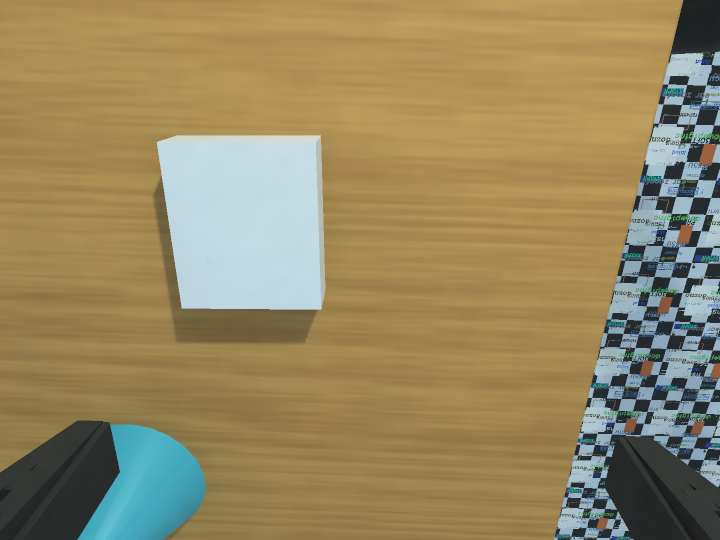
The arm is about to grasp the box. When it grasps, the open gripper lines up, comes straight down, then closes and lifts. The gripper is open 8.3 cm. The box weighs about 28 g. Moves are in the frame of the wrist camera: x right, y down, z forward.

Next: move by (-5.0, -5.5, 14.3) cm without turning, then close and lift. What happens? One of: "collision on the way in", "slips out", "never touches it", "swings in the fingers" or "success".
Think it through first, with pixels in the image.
Open fingertips: (160, 215) and (340, 219)
Their height above the table: 1.0 cm
Way in: clear.
The fingers overlap it by 1.3 cm from their tips.
Width at the pads: 6.4 cm
Once gripped, the pads press on it head-on.
Weight: about 28 g
Center of mass: (250, 223), 0.3 cm horizontally from the middle of where it's gripped
The pads can hold that.
Answer: success

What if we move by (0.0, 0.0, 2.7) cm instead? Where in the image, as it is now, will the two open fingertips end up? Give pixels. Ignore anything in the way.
(174, 404) and (548, 414)

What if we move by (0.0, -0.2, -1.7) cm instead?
(54, 478) and (672, 497)

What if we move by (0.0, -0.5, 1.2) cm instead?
(147, 397) and (577, 409)
